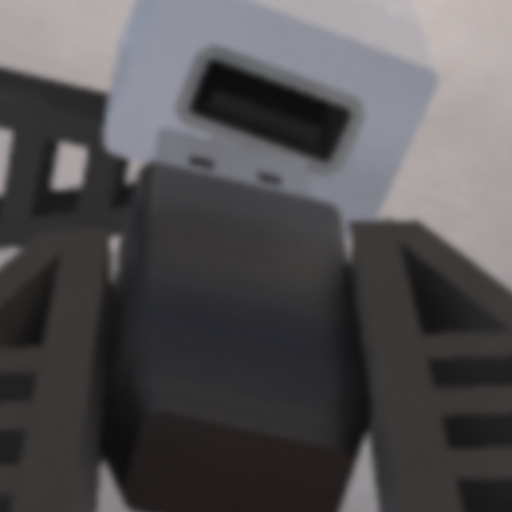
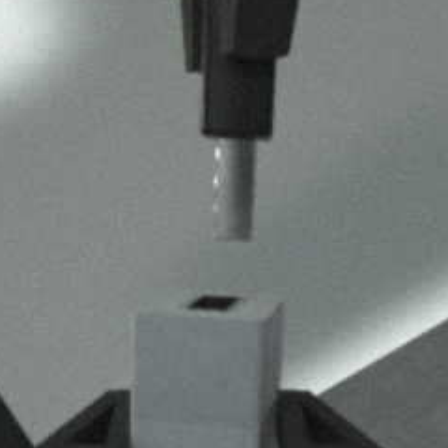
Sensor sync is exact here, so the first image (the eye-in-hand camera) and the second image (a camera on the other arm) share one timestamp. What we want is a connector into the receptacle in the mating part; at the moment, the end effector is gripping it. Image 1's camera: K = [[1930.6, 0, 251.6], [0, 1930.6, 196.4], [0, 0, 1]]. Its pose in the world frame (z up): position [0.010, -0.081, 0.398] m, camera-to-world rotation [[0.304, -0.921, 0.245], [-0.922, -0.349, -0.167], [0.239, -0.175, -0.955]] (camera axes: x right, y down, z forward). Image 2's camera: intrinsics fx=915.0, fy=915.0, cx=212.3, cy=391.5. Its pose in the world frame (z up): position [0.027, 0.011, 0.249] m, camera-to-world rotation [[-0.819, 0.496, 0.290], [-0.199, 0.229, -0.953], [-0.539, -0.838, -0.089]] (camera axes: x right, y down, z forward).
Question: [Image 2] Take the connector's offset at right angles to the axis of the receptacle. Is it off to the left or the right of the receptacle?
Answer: right
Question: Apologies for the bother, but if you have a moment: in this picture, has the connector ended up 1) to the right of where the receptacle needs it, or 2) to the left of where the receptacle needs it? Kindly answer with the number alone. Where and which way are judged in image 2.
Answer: 1
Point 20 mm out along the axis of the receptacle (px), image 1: (278, 207)
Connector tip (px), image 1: (226, 169)
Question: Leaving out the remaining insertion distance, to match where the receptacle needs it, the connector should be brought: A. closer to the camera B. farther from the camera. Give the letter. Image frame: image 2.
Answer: B
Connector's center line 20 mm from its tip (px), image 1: (230, 278)
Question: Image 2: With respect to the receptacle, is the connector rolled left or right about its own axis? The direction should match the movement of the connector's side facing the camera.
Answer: Right
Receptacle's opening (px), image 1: (270, 111)
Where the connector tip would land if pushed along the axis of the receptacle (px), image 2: (231, 307)
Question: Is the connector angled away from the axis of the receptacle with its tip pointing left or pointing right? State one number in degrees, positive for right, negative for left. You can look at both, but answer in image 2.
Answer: 0.0
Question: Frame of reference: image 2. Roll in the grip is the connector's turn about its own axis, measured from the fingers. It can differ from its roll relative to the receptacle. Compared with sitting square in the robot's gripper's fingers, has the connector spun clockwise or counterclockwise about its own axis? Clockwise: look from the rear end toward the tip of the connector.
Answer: Clockwise
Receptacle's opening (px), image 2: (214, 302)
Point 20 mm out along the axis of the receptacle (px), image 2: (219, 145)
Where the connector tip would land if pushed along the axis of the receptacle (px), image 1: (226, 128)
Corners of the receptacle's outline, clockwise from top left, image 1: (209, 55), (354, 109), (329, 165), (186, 112)
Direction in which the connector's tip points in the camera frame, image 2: [-0.03, 0.97, 0.23]
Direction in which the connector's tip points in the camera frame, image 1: [-0.03, -0.39, 0.92]
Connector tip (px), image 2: (234, 237)
